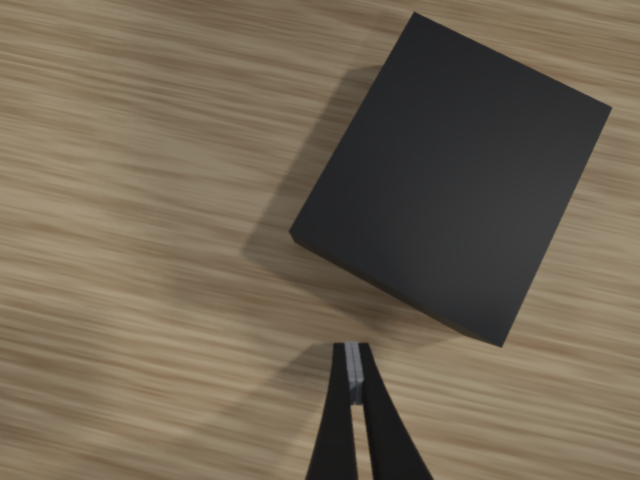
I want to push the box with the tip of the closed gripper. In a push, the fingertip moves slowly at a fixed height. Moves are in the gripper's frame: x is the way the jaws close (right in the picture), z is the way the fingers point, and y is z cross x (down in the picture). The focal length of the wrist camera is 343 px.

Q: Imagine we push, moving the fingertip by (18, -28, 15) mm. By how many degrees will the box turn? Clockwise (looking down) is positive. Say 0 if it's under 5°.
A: 0

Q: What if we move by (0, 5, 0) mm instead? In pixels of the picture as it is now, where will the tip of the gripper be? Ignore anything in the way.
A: (349, 365)

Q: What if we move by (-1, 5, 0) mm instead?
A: (348, 365)
